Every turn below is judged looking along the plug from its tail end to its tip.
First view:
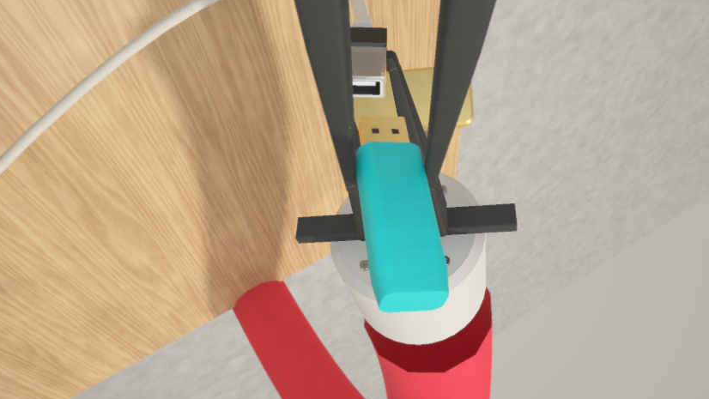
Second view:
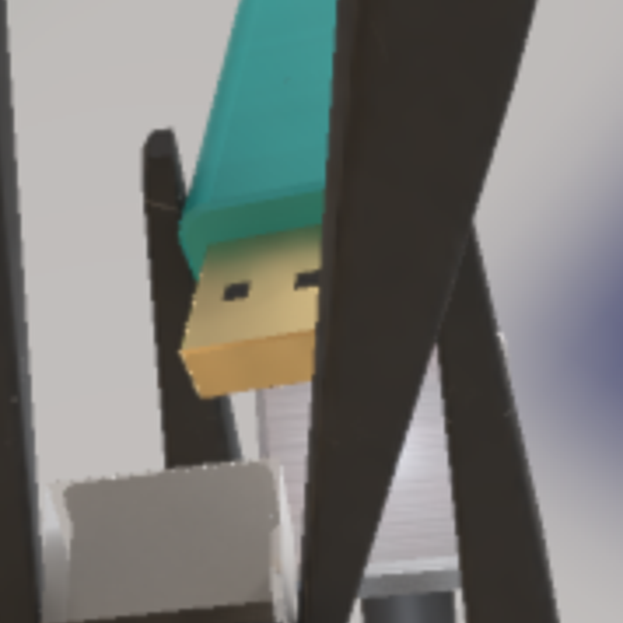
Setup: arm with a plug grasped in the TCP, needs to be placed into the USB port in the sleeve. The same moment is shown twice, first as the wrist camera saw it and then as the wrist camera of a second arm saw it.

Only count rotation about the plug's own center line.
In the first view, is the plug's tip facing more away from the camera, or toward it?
away
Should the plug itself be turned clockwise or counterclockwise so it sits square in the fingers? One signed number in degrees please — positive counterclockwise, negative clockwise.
10
